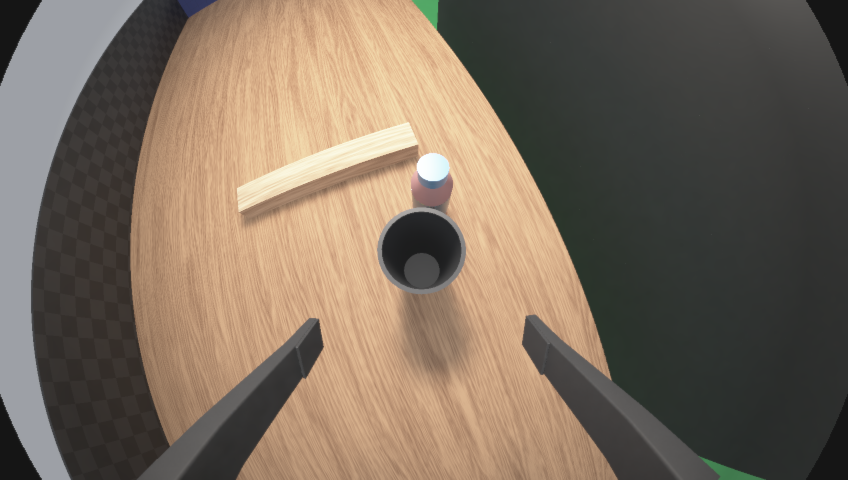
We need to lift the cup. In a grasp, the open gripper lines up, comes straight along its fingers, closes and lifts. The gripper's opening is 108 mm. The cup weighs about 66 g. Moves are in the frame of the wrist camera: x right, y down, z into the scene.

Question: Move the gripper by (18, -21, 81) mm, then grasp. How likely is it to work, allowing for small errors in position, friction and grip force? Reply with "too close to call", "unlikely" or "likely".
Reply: too close to call

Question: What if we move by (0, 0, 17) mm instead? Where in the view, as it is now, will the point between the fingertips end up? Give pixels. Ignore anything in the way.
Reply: (422, 325)

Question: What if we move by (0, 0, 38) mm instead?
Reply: (422, 316)

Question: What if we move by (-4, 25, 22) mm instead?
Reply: (416, 361)

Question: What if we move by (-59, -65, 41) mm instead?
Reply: (333, 216)

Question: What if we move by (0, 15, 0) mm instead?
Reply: (422, 361)

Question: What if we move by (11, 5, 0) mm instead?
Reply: (443, 344)

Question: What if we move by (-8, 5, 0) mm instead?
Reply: (407, 344)

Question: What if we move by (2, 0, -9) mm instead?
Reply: (426, 341)
